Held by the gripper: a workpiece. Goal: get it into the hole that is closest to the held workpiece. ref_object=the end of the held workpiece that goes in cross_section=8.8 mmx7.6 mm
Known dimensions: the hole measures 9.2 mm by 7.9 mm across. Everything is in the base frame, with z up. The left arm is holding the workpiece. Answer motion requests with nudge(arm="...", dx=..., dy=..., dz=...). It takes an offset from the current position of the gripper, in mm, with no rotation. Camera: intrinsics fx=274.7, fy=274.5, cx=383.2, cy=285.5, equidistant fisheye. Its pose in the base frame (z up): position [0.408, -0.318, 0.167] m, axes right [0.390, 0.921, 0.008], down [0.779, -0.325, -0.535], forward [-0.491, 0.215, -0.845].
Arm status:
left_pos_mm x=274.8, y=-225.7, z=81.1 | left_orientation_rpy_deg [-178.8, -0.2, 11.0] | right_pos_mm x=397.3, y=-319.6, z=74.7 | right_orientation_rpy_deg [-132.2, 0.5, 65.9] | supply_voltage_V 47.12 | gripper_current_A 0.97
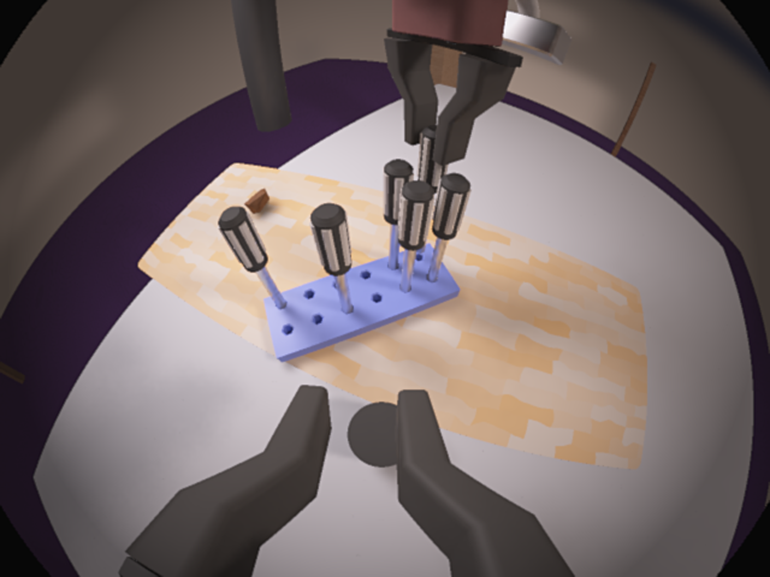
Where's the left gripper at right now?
x=274.8, y=-225.7, z=81.1

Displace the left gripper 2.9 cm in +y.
nudge(arm="left", dx=0.0, dy=29.0, dz=0.0)
